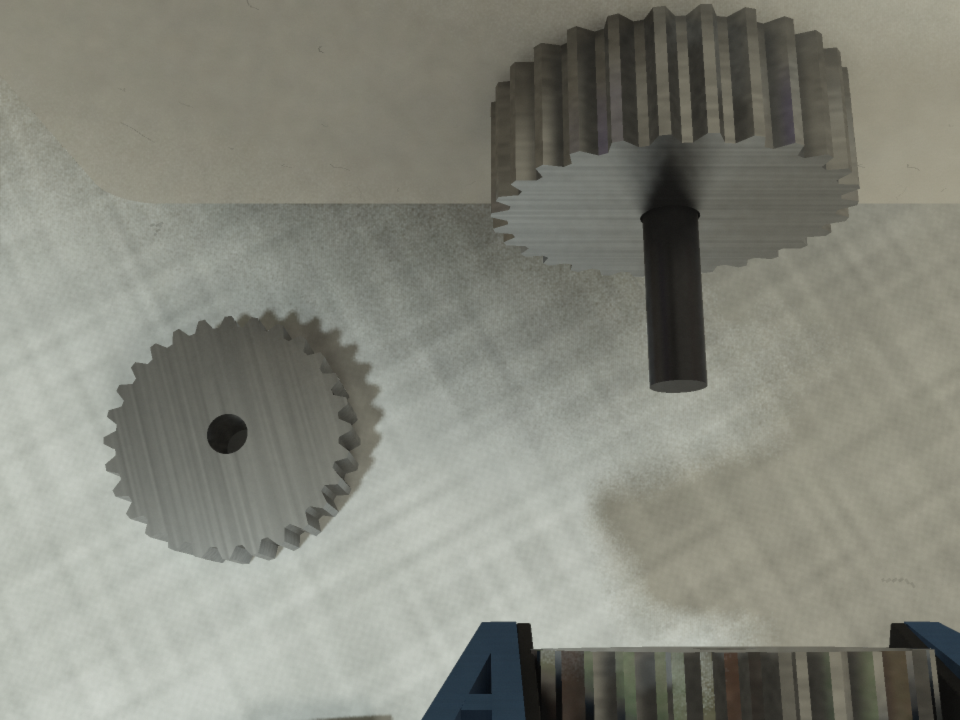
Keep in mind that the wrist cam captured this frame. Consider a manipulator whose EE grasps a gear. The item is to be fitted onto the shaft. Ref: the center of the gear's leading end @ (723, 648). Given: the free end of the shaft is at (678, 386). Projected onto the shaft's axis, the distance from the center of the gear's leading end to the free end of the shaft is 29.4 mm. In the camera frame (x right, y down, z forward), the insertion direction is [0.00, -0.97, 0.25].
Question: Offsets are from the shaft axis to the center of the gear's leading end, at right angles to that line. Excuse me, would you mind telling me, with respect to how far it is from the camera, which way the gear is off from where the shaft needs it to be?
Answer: Too far from the camera
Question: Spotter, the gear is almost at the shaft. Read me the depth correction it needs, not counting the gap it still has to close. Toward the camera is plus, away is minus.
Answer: +4.4 mm
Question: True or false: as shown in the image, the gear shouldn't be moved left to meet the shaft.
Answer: False
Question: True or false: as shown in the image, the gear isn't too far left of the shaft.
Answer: True
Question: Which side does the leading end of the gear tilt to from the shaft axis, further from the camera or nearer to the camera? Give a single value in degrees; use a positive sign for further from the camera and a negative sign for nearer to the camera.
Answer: 0
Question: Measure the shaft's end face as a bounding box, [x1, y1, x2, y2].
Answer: [649, 379, 707, 392]
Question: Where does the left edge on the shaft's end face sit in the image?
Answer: (649, 387)
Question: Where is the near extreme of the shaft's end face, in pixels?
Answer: (677, 380)
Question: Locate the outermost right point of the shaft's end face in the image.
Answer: (707, 385)
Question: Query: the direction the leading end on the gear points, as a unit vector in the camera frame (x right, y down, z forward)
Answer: [0.00, -0.97, 0.26]
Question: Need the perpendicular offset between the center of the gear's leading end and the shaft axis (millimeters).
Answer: 5.6
